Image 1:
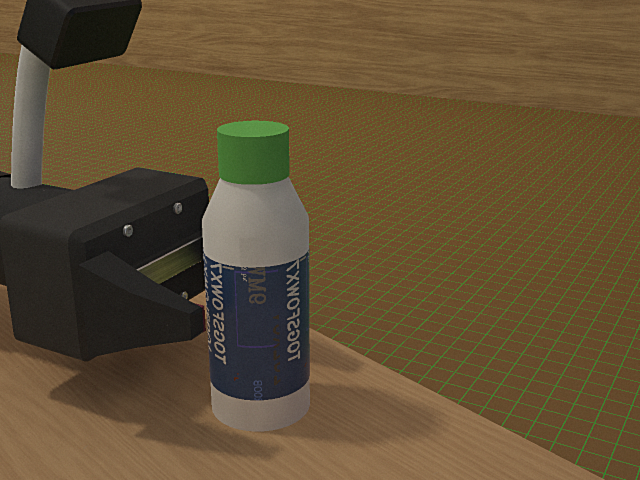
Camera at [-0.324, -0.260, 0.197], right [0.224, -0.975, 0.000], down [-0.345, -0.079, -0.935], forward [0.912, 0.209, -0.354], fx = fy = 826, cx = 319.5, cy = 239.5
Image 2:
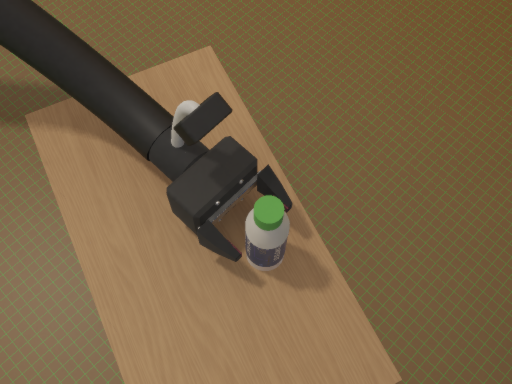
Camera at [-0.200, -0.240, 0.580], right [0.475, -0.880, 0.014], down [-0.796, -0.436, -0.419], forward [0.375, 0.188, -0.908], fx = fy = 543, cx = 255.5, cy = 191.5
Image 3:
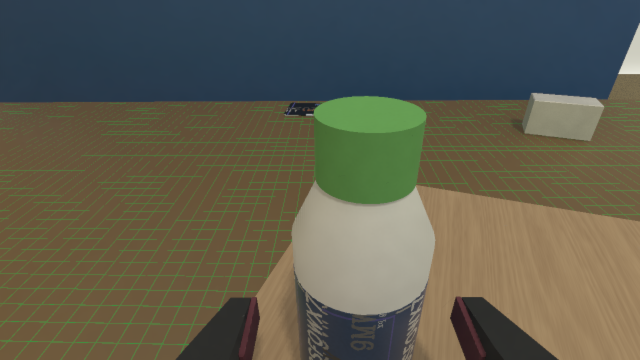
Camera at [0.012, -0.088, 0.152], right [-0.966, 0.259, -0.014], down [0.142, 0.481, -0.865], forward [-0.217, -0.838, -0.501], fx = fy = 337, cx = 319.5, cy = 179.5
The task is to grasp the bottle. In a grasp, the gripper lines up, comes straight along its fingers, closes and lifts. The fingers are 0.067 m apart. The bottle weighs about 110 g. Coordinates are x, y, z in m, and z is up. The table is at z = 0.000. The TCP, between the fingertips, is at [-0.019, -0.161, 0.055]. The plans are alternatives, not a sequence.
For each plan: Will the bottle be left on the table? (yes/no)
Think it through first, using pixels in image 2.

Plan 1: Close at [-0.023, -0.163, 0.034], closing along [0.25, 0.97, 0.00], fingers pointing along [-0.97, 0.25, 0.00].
Open fingertips: [241, 222] and [287, 263]
Their height above the table: 0.034 m
Way in: clear.
The fingers overlap it by 0.024 m from their tips.
Width at the pads: 0.042 m
Once gripped, the pads press on it head-on.
Weight: about 110 g
Center of mass: [266, 235]
The pads can hold that.
Answer: no

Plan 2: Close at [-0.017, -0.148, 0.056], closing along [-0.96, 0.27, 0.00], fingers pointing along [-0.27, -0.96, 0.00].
Open fingertips: [231, 246] and [276, 203]
Their height above the table: 0.056 m
Way in: clear.
The fingers overlap it by 0.005 m from their tips.
They meet a corner or a slope.
That's too steep for friction to hold.
Answer: yes

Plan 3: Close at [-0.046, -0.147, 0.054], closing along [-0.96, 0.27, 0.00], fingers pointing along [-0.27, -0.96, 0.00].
Open fingertips: [216, 271] and [263, 226]
Their height above the table: 0.054 m
Way in: a finger hits the bottle at [255, 217].
Answer: yes
